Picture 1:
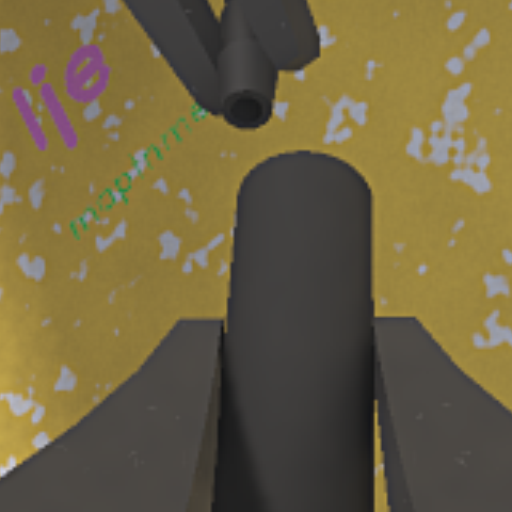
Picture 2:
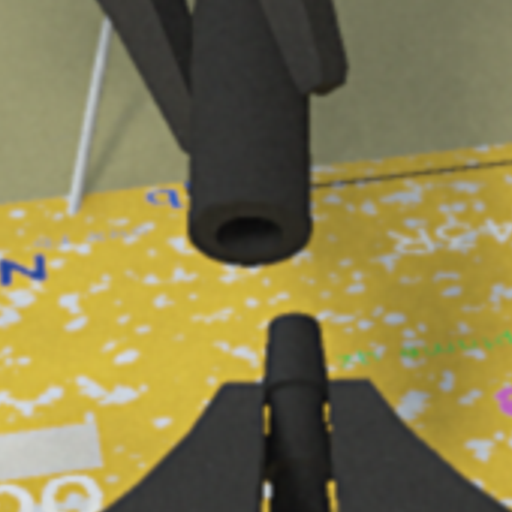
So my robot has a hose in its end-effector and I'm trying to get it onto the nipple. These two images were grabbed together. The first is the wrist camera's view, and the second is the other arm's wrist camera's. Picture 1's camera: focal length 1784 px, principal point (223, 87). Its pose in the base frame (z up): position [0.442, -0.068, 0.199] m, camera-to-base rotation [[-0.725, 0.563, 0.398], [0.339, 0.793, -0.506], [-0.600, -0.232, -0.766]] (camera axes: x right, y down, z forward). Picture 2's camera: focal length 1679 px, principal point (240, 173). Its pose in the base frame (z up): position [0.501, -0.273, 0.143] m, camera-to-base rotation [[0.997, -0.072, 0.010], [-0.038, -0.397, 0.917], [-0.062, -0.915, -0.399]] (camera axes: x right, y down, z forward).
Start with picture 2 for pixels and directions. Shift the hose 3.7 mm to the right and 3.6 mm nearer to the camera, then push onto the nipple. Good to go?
Yes. It's already straight, so go ahead.

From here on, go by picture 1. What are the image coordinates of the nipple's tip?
(246, 110)

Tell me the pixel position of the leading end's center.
(304, 201)

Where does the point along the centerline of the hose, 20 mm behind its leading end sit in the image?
(297, 373)

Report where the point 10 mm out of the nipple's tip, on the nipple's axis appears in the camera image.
(244, 182)

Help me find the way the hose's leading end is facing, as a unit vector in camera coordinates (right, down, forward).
[0.06, -0.60, 0.80]

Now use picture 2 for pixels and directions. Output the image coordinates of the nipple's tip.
(294, 326)

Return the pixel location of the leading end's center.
(249, 235)

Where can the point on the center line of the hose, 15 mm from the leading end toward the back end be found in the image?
(250, 106)

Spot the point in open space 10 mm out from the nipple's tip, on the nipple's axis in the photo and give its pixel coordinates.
(291, 231)

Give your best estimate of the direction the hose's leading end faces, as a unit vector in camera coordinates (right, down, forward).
[-0.01, 0.81, -0.59]

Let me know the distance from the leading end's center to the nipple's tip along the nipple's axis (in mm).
12.2

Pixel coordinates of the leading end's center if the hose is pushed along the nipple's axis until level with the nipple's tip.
(251, 350)

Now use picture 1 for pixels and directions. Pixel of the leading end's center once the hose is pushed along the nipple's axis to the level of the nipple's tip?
(304, 111)
